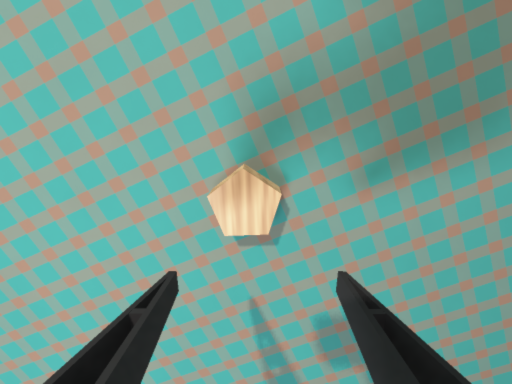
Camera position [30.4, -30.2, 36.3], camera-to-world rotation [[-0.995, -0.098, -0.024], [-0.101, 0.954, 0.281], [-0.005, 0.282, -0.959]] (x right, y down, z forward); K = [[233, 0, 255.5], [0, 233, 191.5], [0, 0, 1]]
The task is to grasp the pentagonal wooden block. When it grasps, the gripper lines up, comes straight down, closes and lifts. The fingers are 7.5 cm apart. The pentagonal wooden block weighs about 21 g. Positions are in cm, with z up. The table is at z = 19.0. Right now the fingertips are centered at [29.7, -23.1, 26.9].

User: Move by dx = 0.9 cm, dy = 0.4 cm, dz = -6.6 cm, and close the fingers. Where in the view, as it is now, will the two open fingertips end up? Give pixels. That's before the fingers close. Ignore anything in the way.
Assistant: [195, 227] and [295, 227]

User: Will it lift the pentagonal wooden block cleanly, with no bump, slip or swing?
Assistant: Yes.

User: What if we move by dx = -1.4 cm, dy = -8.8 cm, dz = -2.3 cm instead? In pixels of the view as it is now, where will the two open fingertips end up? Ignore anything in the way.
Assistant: [224, 89] and [388, 88]

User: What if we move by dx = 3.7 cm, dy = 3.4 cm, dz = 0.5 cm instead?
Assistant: [98, 339] and [251, 339]

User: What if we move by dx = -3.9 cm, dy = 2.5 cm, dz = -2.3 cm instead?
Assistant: [255, 296] and [380, 296]

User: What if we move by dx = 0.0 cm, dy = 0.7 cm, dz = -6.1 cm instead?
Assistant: [204, 235] and [307, 235]
